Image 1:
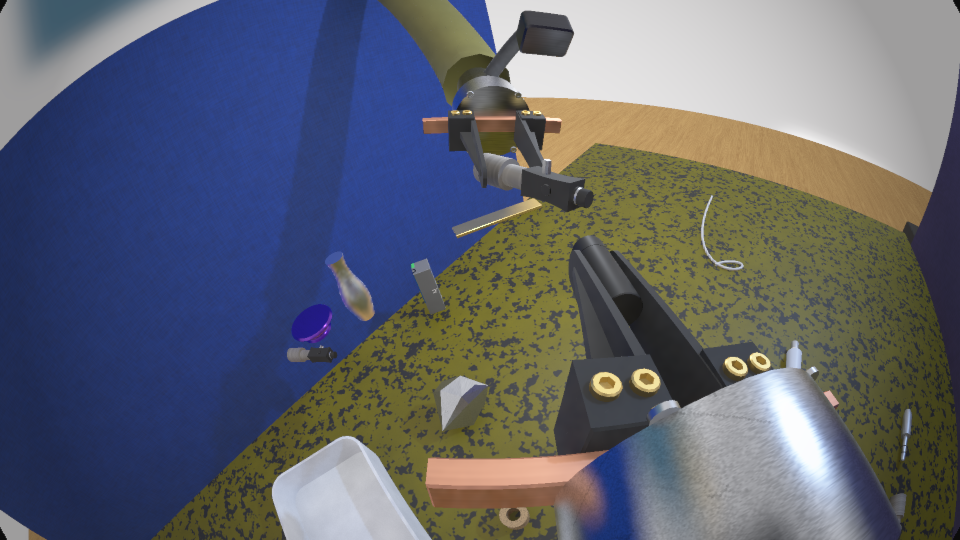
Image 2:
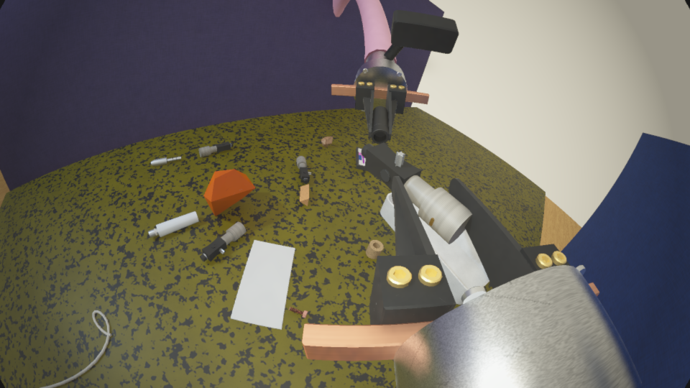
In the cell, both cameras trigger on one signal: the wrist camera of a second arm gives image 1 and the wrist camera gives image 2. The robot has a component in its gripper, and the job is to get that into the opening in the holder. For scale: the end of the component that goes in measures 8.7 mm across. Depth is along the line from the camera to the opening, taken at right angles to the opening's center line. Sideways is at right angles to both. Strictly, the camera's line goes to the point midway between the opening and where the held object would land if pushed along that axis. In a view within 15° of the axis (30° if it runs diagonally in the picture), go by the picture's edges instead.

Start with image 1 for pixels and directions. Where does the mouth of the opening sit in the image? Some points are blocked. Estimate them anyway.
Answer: x=587, y=250

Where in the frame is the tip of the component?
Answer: x=589, y=199

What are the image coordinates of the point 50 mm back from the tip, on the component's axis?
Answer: x=511, y=175

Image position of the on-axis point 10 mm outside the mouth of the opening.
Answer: x=581, y=239

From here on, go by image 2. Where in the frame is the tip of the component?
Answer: x=366, y=149

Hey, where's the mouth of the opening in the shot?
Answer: x=380, y=137

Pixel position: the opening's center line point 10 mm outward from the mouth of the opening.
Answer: x=379, y=144

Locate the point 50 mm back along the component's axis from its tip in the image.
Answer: x=428, y=200

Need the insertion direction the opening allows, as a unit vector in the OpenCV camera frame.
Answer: [0.12, -0.72, 0.68]

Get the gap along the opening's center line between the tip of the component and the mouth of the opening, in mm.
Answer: 31.9 mm

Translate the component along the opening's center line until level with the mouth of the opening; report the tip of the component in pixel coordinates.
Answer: x=369, y=123

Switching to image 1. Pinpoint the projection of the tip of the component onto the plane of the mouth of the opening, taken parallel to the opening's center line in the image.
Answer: x=612, y=226

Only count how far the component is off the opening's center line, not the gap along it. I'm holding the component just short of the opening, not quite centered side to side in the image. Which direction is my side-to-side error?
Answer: Rightward.

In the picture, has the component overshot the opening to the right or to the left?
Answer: It has overshot to the right.

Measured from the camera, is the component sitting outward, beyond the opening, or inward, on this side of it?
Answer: Inward

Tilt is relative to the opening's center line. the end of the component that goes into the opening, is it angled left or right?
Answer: right

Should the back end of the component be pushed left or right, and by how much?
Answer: Right, 29°

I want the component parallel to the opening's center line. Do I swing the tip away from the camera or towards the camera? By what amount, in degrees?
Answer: towards, 31°

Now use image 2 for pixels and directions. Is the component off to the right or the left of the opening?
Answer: It's off to the left.

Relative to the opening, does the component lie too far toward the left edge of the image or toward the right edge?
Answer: It lies too far toward the left edge.
